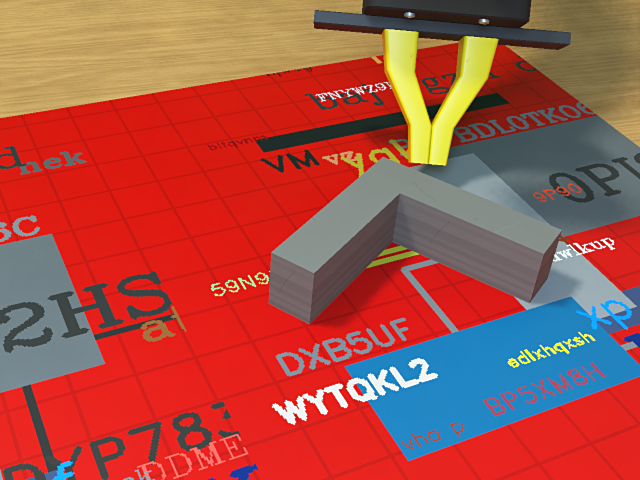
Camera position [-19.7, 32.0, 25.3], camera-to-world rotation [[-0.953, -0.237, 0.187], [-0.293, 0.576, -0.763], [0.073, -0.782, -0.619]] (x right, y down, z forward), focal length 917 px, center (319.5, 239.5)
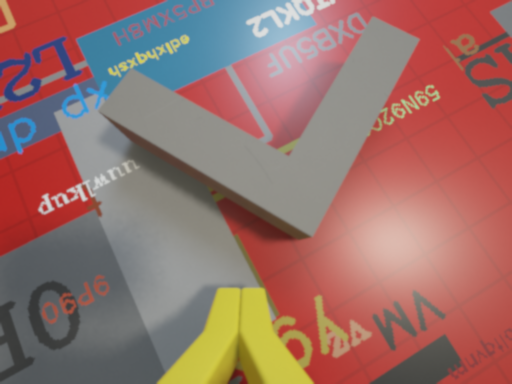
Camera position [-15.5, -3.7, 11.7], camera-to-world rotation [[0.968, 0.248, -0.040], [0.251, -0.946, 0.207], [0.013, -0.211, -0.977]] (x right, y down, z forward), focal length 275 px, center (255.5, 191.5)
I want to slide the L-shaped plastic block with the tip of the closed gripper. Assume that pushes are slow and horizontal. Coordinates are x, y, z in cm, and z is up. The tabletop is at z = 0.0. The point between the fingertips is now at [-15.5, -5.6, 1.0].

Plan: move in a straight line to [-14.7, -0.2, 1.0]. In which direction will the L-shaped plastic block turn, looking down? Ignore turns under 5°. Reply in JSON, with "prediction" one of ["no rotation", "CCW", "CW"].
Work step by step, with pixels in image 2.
The push goes from [241, 303] to [293, 172].
In image 2, it goes mostly up.
The center of mass is at [276, 138].
The push's line passes right of the center of mass.
Pushing up, right of the center of mass, turns it counterclockwise.
Answer: {"prediction": "CCW"}
